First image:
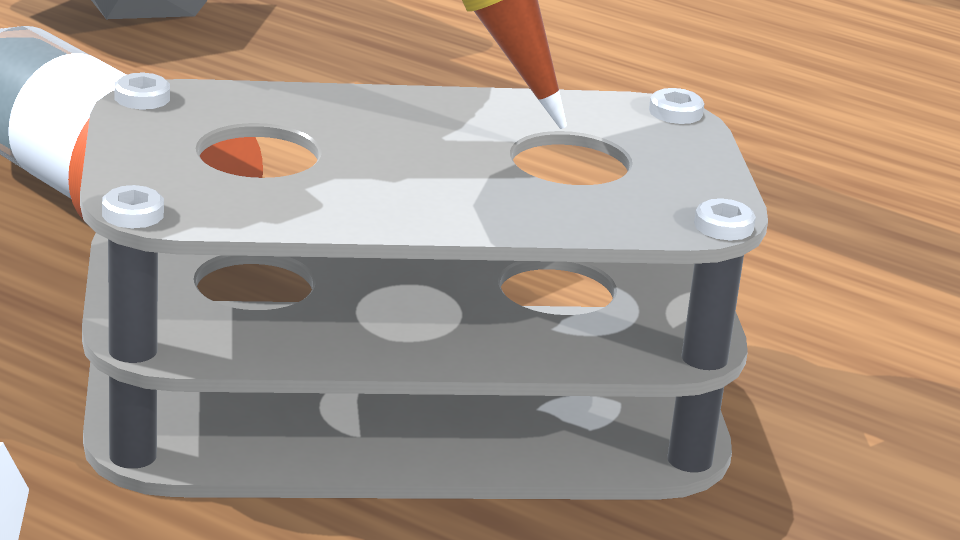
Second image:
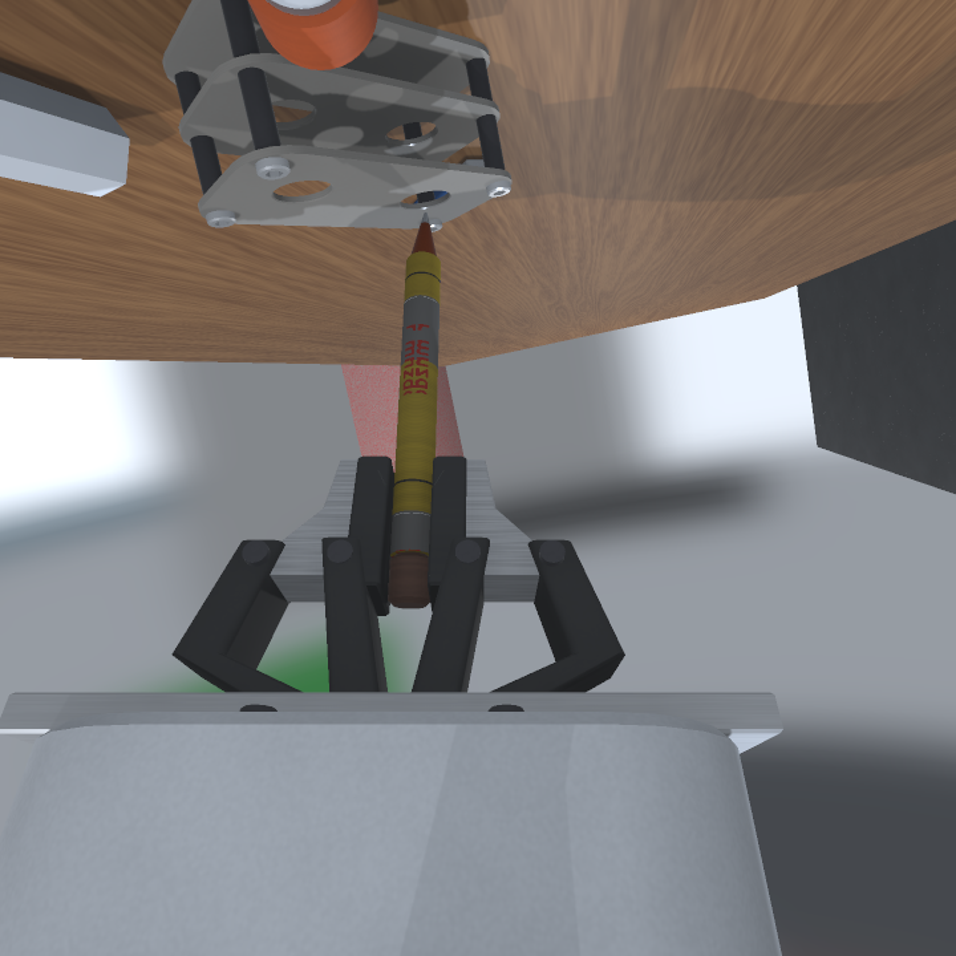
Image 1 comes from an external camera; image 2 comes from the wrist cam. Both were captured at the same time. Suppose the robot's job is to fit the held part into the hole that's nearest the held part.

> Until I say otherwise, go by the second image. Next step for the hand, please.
Tilt the held part's rear end 10.4° right and 30.3° away from the camera, pivoting on its leading end. Then slide it straight in.
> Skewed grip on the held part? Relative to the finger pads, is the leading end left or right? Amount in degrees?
0.0°
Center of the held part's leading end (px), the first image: [563, 127]
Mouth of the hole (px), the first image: [571, 157]
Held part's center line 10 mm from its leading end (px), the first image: [525, 44]
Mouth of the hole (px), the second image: [425, 200]
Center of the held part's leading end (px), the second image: [425, 213]
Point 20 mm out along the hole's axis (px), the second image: [441, 281]
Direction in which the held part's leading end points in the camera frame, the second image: [0.00, -0.93, 0.38]
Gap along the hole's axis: 3 mm
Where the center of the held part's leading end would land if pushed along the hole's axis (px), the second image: [422, 199]
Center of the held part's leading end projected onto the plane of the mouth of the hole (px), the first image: [560, 155]
